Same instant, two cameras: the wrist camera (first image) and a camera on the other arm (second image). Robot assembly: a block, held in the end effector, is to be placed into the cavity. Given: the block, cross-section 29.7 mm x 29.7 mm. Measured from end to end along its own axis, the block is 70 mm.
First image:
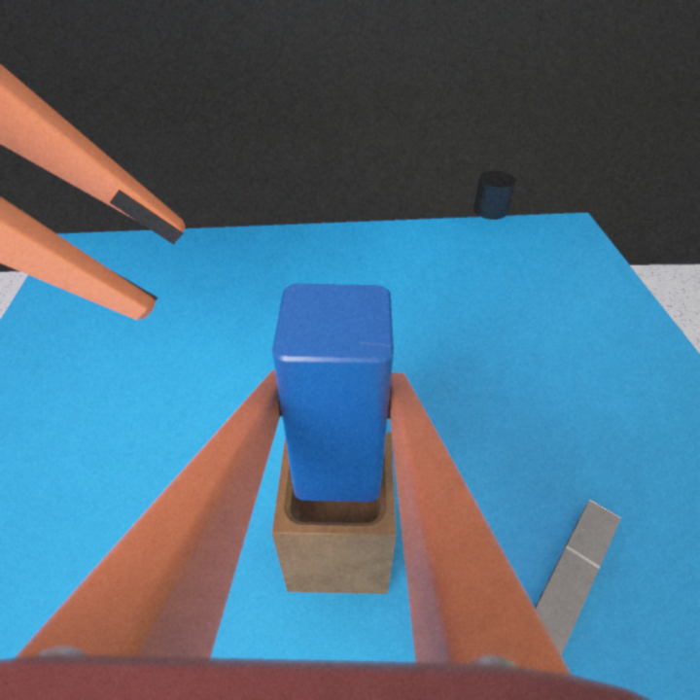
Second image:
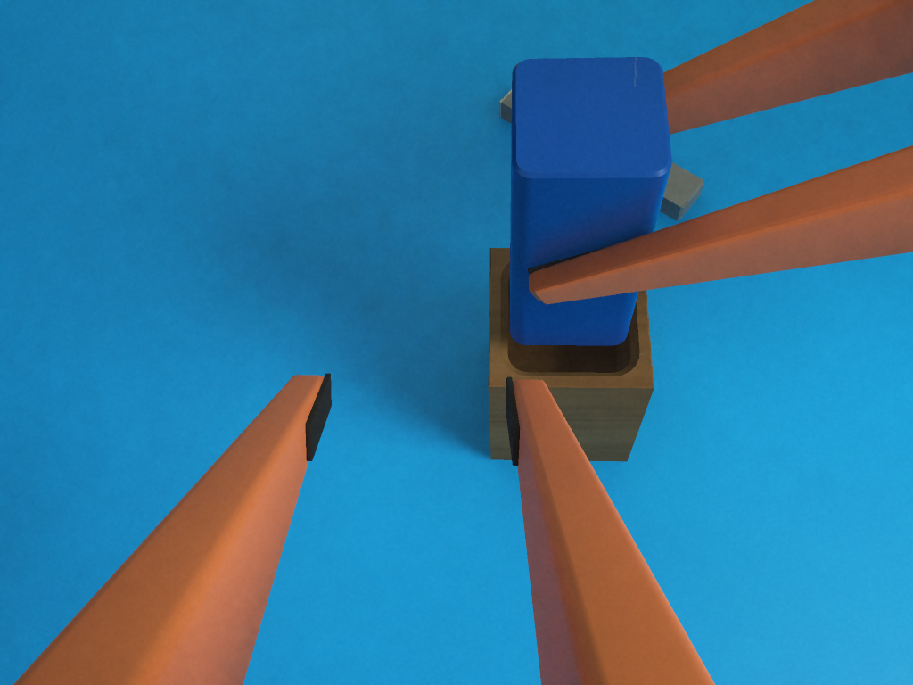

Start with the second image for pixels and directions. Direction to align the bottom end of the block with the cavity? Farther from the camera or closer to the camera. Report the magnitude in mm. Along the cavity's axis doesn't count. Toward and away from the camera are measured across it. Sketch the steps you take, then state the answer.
The second image: tip at (567, 295), cavity at (568, 314)
The first image: tip at (338, 463), cavity at (336, 478)
Let g be the gap along the axis, d the offset away from the second image's camera, and s the offset to the right in the second image
s ≈ -1.0 mm
In the second image it looks 4.8 mm out along the axis: 0.48 g + 0.88 d = 4.8
In the first image it looks 5.1 mm out along the axis: 0.5 g - 0.19 d - 0.84 s = 5.1
Solving: g = 8.8 mm, d = 0.7 mm
Answer: Closer, 0.7 mm
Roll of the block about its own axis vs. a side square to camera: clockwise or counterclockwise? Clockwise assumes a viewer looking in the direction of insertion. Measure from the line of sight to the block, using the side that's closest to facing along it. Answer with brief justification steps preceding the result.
Across its tip, its midline runs from (512, 295) to (621, 295)
Square to the camera, that would run from (513, 289) to (621, 302)
So it's rolled about 8° counterclockwise
Answer: Counterclockwise
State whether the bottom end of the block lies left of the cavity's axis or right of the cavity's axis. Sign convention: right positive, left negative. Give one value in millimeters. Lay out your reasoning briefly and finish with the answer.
Tip at (567, 295), cavity at (568, 314)
Gap along the axis ≈ 8.7 mm
Pushed straight in, it lands at (565, 311)
Its miss has a component of 3.7 px left
Scale that way ≈ 3.75 px/mm
Offset = 3.7 / 3.75 = 1.0 mm
Answer: -1.0
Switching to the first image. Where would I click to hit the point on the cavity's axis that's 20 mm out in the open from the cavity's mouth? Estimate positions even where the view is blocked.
(335, 448)
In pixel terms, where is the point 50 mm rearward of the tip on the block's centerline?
(336, 370)
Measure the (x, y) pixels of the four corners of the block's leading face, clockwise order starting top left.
(302, 430), (376, 432), (378, 500), (295, 499)
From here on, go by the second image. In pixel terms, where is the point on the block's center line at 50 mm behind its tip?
(581, 177)
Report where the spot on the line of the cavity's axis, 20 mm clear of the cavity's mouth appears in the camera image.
(573, 276)
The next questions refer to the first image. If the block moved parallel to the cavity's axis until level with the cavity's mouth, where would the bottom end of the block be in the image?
(338, 476)
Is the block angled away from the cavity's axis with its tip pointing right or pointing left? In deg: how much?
0 degrees
